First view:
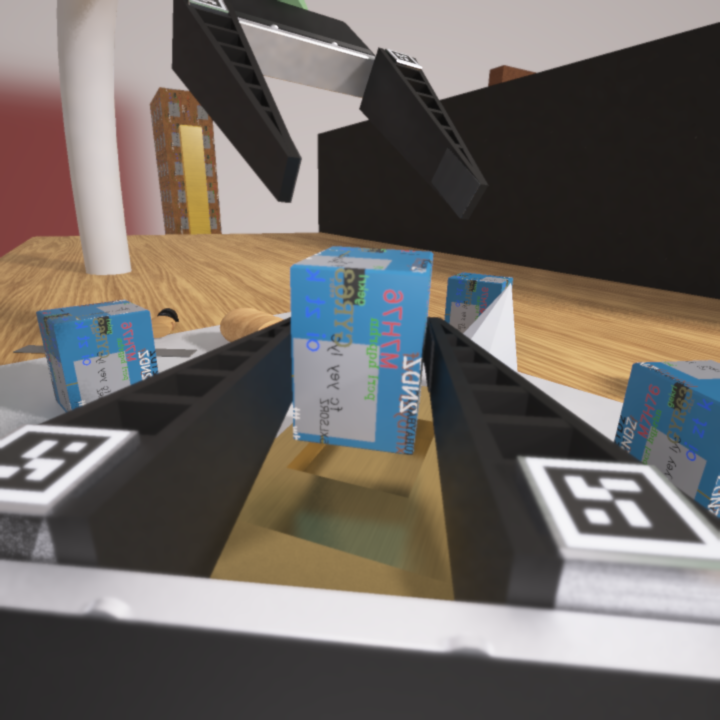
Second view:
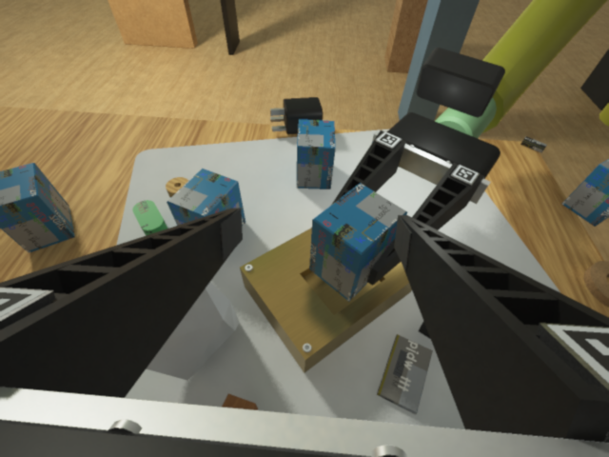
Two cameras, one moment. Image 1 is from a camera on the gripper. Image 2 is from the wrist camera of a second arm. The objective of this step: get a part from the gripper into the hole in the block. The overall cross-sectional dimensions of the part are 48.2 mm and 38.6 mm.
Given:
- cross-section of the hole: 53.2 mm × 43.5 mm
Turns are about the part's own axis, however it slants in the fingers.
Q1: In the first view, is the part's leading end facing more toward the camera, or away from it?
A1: away
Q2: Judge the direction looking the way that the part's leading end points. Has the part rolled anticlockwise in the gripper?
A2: no
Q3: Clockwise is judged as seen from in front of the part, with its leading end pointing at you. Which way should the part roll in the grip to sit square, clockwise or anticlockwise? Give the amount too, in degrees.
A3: 5.5 degrees clockwise
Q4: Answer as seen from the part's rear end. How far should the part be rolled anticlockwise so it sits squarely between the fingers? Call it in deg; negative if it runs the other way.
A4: 5.5
